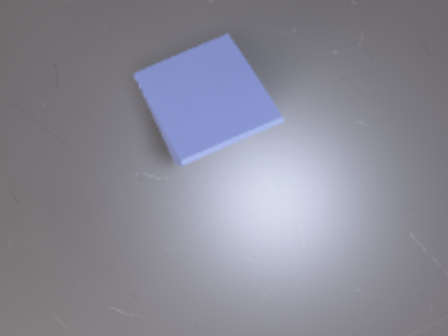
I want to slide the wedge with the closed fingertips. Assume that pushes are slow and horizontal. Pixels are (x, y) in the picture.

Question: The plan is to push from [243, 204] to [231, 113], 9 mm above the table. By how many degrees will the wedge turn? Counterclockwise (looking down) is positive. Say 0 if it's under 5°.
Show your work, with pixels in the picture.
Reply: In the picture, it goes mostly up.
The center of mass is at [210, 109].
The push's line passes right of the center of mass.
Pushing up, right of the center of mass, turns it counterclockwise.
Answer: 13
